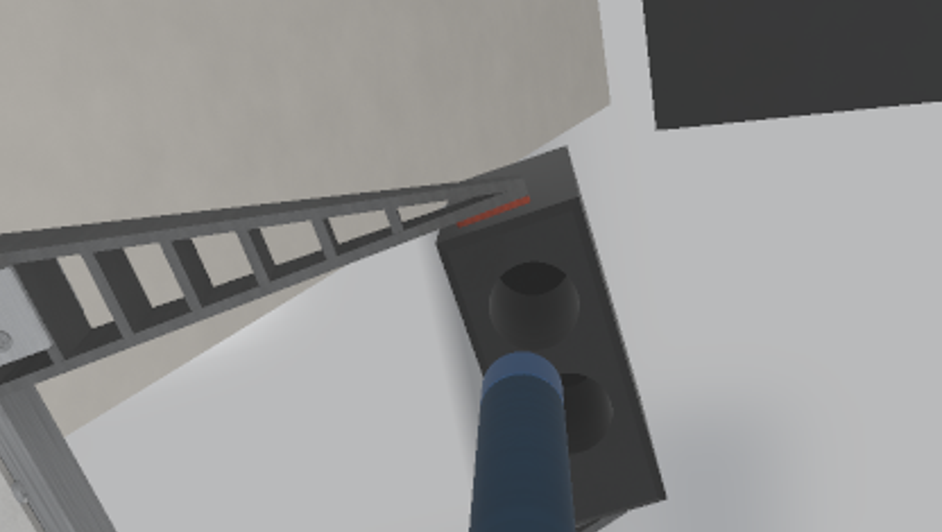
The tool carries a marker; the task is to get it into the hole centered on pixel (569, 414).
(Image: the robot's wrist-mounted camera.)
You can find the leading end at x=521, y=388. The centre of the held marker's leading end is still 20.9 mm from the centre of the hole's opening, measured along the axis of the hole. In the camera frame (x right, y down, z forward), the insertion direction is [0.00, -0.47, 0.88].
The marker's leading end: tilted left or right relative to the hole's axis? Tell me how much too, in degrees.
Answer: 0 degrees
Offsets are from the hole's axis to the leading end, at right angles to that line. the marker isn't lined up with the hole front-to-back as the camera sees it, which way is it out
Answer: forward, toward the camera
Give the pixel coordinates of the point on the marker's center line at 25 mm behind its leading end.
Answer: x=522, y=437
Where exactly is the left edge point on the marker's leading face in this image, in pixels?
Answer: x=486, y=390
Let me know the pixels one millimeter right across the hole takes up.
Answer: 4.5
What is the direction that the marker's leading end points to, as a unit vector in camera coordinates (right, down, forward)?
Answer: [0.00, -0.47, 0.88]
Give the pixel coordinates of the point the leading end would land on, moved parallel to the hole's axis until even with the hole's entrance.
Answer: x=521, y=355
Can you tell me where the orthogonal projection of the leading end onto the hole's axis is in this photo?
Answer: x=573, y=451
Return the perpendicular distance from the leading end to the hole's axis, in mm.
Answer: 17.3
